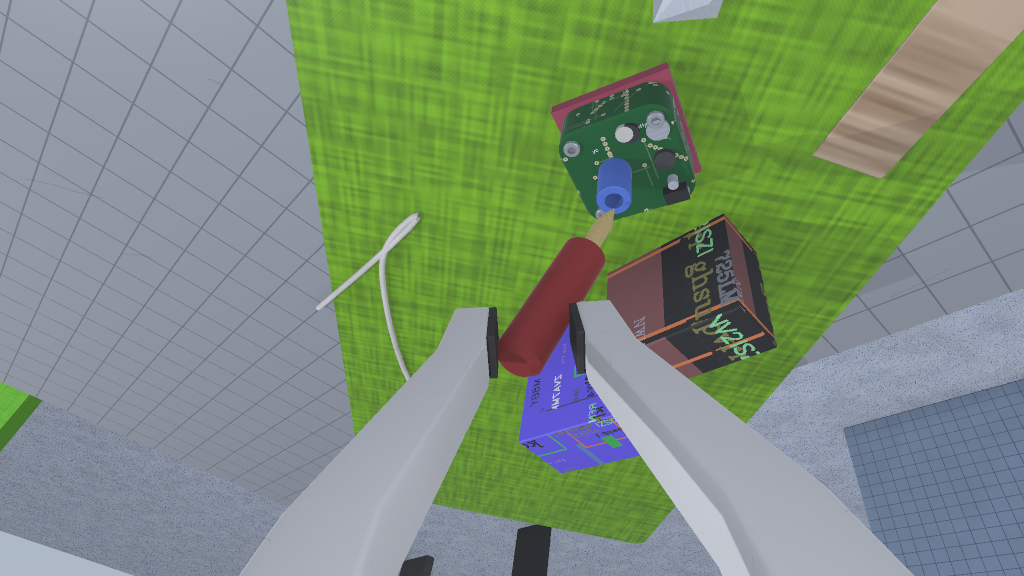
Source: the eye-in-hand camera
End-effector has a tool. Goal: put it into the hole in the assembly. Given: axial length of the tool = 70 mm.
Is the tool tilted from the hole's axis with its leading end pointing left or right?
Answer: right

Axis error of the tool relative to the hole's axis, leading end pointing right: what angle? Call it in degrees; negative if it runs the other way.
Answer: 20
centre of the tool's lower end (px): [613, 209]
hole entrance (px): [613, 201]
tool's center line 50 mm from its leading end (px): [547, 312]
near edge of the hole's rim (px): [614, 193]
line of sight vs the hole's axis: 37°
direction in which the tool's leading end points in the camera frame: [0.47, -0.65, 0.60]
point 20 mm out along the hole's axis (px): [612, 240]
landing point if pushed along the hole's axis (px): [613, 202]
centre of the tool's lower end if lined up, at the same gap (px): [613, 208]
